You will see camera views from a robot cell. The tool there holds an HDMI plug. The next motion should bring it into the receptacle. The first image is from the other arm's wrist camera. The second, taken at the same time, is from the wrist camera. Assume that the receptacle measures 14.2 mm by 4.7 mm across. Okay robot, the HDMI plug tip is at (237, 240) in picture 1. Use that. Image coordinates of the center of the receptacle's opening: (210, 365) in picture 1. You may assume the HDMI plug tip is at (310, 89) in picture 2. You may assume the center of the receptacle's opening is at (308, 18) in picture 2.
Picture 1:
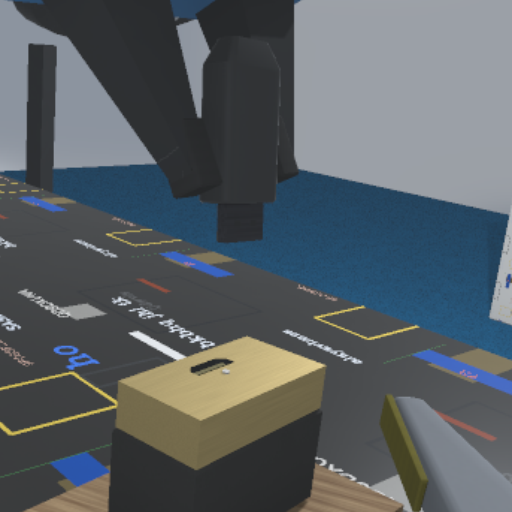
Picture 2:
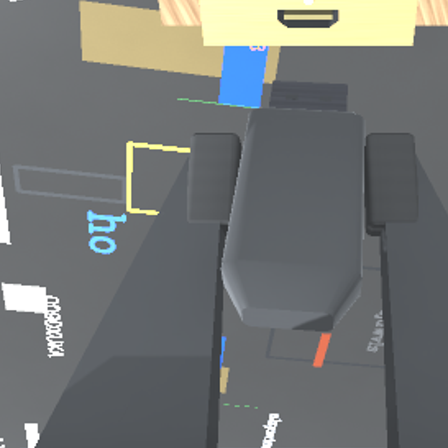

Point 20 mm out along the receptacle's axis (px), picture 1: (217, 290)
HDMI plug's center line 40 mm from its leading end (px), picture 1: (242, 66)
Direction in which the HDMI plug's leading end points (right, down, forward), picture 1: [-0.02, 0.99, 0.14]
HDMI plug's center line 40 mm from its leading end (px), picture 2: (291, 282)
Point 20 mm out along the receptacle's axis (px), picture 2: (308, 68)
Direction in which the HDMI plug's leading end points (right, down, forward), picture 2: [0.08, -0.69, 0.72]
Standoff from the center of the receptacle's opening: 0.033 m
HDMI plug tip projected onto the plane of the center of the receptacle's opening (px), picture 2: (309, 1)
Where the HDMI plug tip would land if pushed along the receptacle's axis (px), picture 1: (224, 371)
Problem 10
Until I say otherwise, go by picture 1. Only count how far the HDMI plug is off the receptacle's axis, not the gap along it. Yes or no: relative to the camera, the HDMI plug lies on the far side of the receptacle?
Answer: No
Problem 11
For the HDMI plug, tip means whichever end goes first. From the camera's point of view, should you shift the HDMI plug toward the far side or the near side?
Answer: The far side
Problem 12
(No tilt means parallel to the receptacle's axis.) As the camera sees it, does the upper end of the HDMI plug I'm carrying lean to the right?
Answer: No
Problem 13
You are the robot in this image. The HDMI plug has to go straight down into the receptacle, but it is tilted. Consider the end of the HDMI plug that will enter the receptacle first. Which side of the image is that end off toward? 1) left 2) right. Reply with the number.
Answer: 2
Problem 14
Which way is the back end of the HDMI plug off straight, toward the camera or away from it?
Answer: Away from the camera, by 9°.
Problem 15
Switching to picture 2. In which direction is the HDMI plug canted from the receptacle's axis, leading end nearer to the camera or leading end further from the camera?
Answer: Nearer
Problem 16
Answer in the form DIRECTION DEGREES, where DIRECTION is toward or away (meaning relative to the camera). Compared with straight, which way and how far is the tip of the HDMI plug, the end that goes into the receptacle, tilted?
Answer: toward 8
